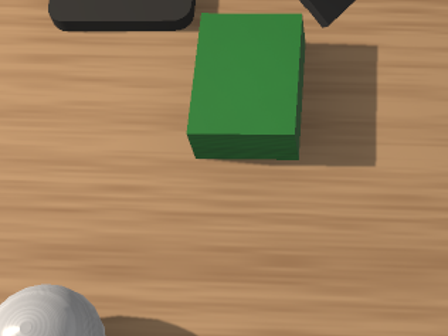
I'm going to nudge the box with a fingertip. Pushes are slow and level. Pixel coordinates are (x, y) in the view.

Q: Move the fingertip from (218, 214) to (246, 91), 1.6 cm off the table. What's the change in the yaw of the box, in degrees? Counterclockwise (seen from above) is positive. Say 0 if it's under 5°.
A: 0

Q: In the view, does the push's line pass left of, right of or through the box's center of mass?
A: Through it

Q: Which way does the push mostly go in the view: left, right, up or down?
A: up
